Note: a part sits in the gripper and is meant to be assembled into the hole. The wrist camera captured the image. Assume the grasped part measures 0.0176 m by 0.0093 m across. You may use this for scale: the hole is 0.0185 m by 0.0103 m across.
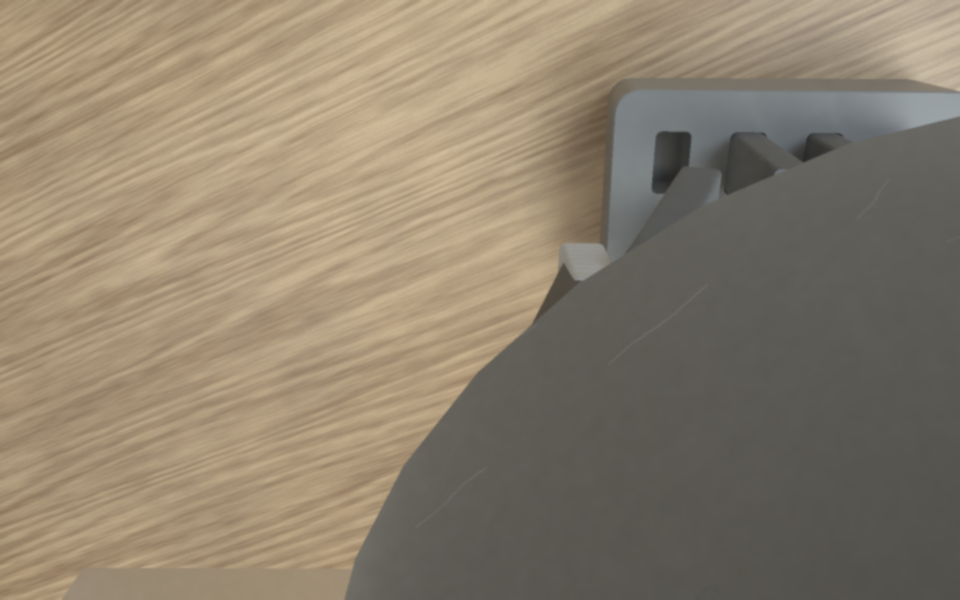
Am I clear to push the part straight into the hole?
No. Swing the part's tail end 16° right and 2° up in the image, pivoting on its tip. Then push it straight in.
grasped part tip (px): [696, 204]
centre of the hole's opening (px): [671, 163]
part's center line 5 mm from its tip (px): [693, 210]
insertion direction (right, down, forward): [0.11, -0.38, 0.92]
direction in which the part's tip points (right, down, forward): [0.38, -0.38, 0.84]
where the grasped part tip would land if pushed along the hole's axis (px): [671, 163]
